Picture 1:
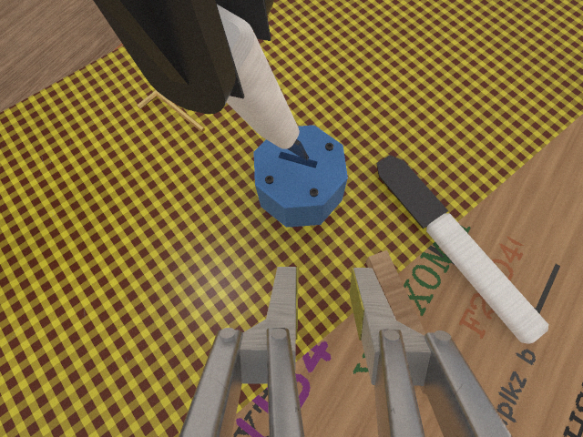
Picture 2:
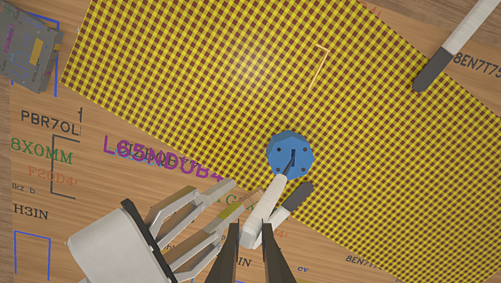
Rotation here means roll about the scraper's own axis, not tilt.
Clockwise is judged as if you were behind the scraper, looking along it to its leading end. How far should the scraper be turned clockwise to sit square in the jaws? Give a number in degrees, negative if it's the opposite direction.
-15.2
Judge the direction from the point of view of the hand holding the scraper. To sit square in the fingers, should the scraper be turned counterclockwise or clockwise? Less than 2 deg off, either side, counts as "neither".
counterclockwise
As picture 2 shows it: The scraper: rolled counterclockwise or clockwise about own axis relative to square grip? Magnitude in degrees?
15.2 deg clockwise
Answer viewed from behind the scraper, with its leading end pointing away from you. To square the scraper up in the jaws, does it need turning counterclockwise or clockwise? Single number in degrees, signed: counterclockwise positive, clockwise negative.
15.2
